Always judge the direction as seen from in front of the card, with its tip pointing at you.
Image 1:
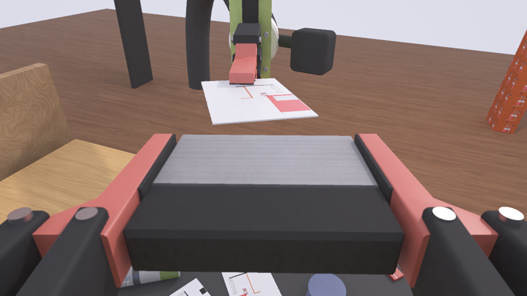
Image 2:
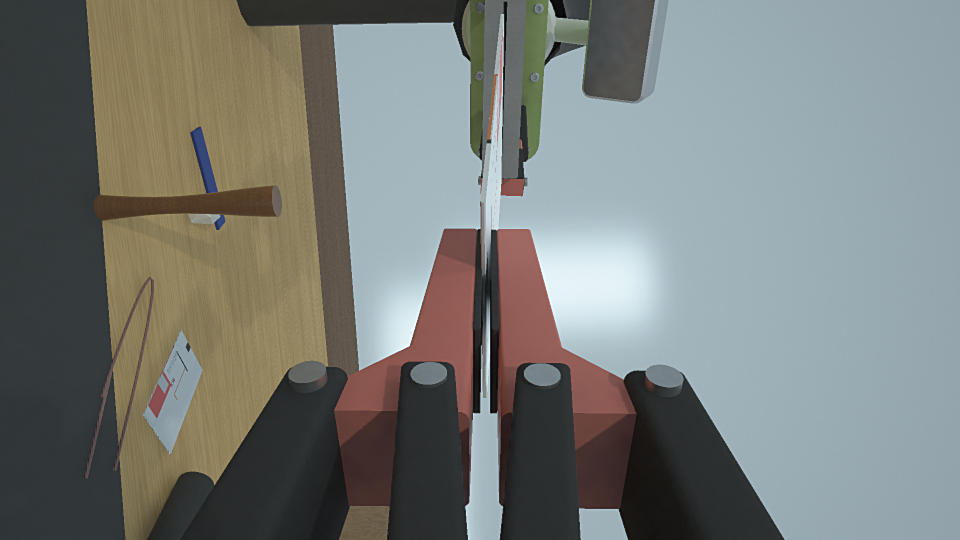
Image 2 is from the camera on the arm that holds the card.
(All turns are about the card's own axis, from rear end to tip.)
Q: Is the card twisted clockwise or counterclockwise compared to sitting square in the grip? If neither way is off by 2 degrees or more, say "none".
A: none
